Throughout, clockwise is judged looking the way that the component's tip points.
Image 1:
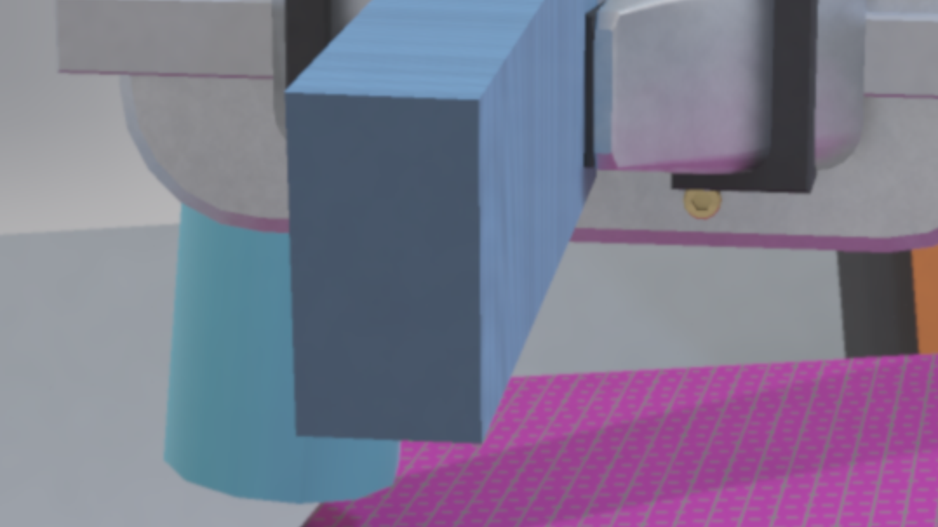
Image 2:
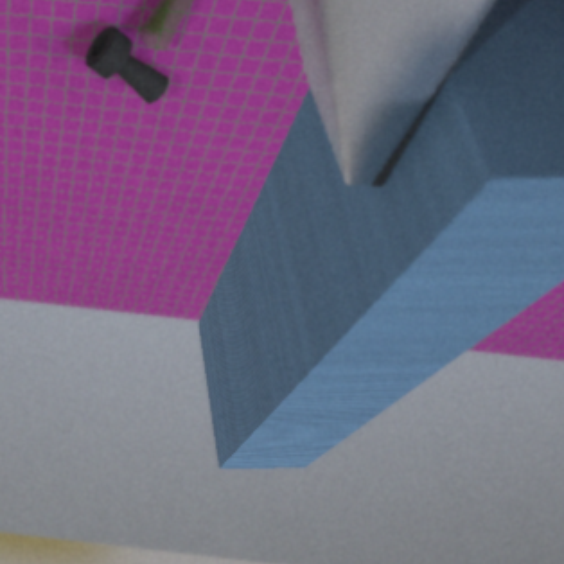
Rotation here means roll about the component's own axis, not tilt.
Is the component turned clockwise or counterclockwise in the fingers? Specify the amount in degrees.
counterclockwise, 1°
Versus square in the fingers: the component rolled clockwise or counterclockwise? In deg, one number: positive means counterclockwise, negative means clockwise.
1
